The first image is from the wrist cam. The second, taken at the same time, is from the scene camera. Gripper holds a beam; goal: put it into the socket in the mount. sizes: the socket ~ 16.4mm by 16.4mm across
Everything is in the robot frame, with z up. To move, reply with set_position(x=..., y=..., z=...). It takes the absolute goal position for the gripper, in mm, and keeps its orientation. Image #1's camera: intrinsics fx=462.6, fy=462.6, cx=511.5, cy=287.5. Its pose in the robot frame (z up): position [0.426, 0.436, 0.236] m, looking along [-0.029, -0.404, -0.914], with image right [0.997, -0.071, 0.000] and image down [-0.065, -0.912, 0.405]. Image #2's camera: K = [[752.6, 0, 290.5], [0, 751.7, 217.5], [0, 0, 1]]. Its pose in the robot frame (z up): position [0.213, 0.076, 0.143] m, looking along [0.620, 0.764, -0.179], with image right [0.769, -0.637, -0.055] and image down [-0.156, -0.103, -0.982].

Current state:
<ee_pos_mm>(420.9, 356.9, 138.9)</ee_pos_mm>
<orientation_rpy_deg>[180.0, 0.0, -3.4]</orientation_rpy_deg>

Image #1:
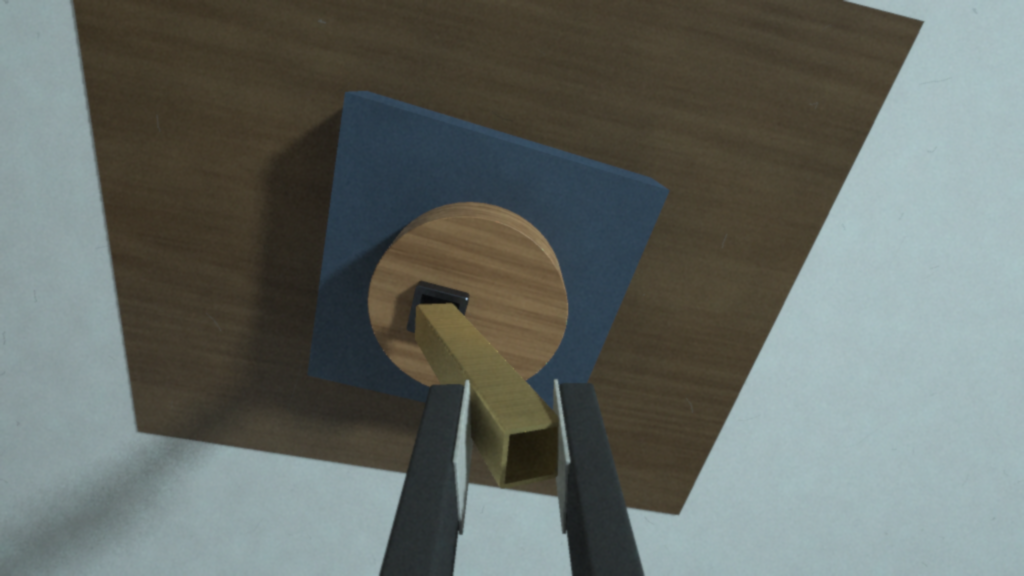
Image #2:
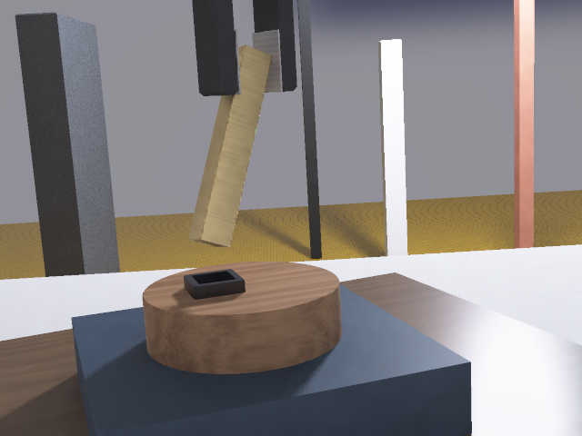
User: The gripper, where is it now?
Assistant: (420.9, 356.9, 138.9)

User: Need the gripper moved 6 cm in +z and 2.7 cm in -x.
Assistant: set_position(x=393.9, y=356.9, z=198.9)

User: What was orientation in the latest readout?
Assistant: [180.0, 0.0, -3.4]
